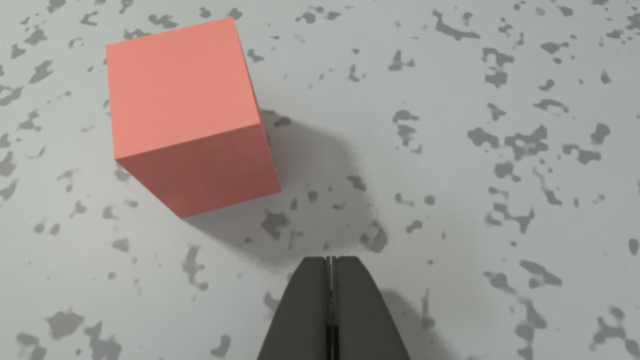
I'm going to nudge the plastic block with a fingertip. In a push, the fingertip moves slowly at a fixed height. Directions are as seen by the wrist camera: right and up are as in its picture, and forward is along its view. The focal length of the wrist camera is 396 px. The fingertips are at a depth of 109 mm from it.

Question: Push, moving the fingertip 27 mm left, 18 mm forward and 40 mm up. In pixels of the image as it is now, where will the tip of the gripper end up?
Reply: (246, 137)

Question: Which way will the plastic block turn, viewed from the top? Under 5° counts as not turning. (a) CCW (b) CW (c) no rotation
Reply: a
